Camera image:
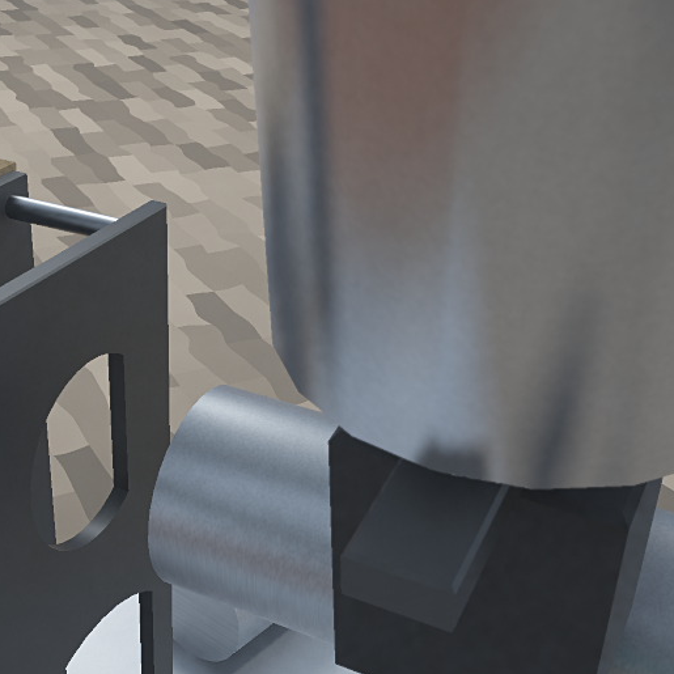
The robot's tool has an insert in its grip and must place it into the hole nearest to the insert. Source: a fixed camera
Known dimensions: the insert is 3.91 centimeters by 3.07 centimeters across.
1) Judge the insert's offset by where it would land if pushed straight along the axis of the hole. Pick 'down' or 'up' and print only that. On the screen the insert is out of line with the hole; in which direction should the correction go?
down

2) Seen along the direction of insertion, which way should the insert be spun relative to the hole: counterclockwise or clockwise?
It should be spun clockwise.

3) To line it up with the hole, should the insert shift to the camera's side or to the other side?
the camera's side

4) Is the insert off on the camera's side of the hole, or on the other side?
the other side
